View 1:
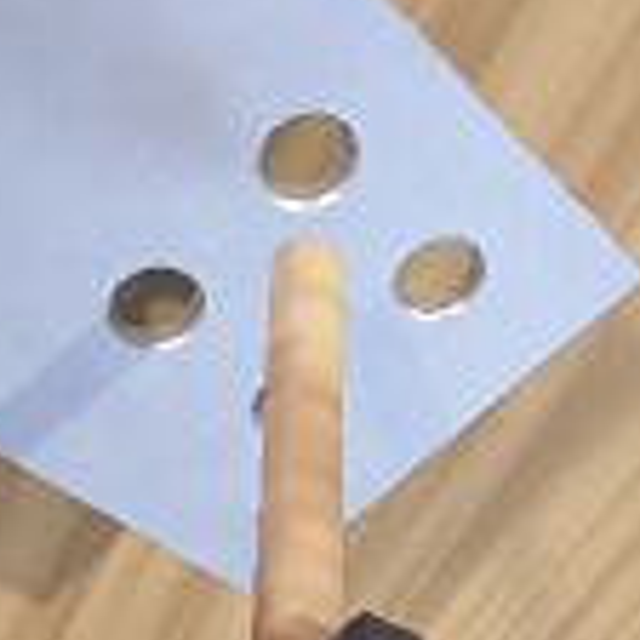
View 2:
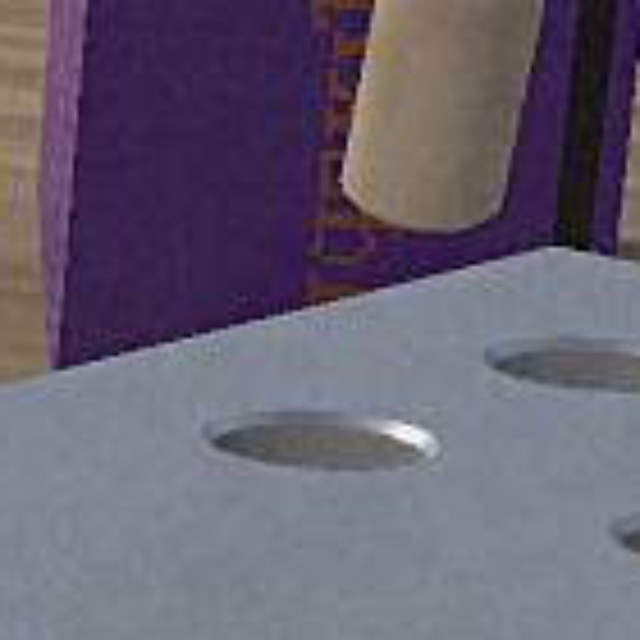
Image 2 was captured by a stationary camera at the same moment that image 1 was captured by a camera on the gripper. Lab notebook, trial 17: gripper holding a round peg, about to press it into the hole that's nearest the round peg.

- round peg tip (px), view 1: (308, 264)
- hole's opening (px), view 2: (320, 439)
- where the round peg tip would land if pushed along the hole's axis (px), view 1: (278, 190)
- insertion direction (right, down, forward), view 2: [-0.01, 0.92, 0.39]
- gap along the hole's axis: 0.0099 m
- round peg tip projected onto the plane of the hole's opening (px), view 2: (393, 457)
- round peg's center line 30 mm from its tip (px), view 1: (299, 548)
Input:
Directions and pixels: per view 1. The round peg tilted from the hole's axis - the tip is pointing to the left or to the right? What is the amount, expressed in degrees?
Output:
right, 15°
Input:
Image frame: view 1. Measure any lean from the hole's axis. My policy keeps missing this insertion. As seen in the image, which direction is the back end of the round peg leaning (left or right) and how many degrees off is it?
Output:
Left, 15 degrees
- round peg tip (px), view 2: (420, 196)
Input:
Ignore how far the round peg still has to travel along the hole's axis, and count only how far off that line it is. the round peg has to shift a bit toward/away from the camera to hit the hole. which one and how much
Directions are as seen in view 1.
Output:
toward, 1.3 mm
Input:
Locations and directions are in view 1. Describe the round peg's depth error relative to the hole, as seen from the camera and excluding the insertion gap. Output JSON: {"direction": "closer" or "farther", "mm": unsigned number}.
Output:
{"direction": "farther", "mm": 1.3}
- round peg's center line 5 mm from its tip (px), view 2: (444, 74)
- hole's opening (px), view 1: (307, 162)
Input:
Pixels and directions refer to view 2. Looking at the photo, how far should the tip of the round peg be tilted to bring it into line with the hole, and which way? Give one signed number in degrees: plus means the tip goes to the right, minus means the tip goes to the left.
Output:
5°
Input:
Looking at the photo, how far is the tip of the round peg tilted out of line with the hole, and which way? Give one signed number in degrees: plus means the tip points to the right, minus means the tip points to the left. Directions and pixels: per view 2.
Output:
-5°
